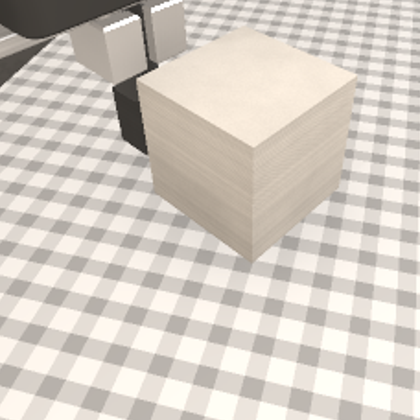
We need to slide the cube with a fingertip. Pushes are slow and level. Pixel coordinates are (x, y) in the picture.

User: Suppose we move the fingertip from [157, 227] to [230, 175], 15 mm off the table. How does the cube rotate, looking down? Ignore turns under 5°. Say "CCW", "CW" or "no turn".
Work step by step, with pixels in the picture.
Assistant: In the picture, it goes mostly right.
The center of mass is at [247, 138]. Projected to the push's height, it's at [247, 163].
The push's line passes through the center of mass.
Pushing right, through the center of mass, slides it with almost no turn.
Answer: no turn
